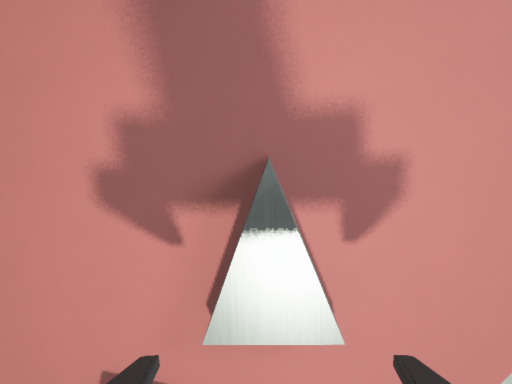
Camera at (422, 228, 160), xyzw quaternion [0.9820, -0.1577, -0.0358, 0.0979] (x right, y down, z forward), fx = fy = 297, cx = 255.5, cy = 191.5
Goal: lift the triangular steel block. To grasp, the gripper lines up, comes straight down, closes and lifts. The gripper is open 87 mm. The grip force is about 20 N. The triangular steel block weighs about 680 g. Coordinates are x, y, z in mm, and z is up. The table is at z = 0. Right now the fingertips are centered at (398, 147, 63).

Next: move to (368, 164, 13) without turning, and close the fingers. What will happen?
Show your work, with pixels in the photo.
Open fingertips: (130, 277) and (289, 275)
Their height above the table: 13 mm
Way in: a finger hits the triangular steel block at (292, 290).
Answer: A finger hits the triangular steel block on the way in.
